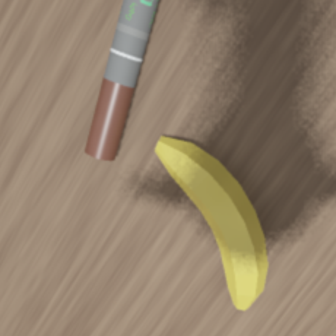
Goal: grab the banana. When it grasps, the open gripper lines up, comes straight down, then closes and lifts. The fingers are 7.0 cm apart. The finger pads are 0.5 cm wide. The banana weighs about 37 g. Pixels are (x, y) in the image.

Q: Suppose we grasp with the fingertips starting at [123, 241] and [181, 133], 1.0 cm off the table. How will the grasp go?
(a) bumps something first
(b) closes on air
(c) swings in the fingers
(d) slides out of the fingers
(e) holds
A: d
